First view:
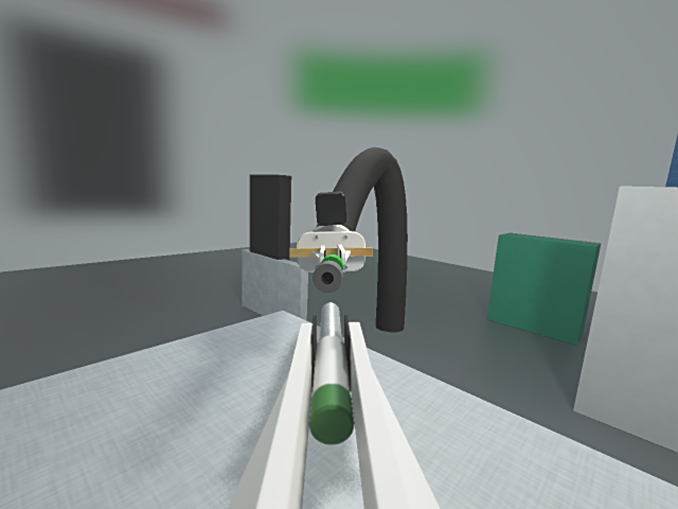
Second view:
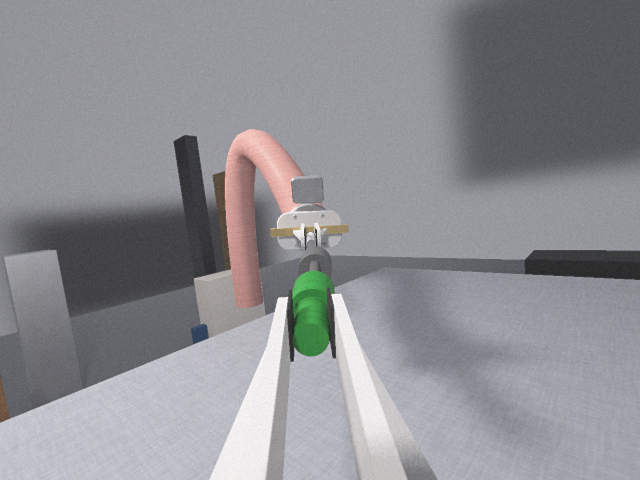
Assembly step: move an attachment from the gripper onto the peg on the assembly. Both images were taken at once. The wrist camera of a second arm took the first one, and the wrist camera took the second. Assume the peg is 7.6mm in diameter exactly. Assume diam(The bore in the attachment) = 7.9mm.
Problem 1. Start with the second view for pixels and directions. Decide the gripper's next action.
Tilt the attachment's back end 3° right and 6° up in the image, pivoting on its leading end. Move the attachment 1.7 mm left and 2.2 mm up in the image. Then guide it straight on.

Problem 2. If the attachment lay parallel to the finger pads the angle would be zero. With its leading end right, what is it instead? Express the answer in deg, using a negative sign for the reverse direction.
3

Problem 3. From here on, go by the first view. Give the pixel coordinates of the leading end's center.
(327,278)

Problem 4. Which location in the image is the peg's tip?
(330,311)

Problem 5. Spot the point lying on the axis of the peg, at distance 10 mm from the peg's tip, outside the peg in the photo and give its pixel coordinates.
(330,303)

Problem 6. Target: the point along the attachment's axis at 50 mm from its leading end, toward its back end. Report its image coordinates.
(331,268)

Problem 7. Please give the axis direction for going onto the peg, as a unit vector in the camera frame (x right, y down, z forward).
[0.03, 0.18, -0.98]

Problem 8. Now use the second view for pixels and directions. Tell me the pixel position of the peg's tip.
(311,244)

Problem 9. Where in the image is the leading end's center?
(315,261)

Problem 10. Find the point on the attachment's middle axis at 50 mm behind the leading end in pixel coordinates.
(313,291)

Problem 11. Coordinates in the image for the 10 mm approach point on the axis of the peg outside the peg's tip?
(311,245)

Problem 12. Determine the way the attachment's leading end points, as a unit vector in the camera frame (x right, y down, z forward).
[0.00, -0.21, 0.98]

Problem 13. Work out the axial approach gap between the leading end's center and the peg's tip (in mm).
66.2 mm

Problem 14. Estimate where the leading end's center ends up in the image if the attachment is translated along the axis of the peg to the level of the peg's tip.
(313,247)

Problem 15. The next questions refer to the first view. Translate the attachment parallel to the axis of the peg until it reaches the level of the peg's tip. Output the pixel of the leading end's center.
(326,316)

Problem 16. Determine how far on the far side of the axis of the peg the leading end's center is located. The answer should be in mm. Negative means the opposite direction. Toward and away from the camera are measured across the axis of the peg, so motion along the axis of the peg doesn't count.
2.3

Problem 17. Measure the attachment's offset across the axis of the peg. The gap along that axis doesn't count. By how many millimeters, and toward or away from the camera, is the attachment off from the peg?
2.3 mm away from the camera.
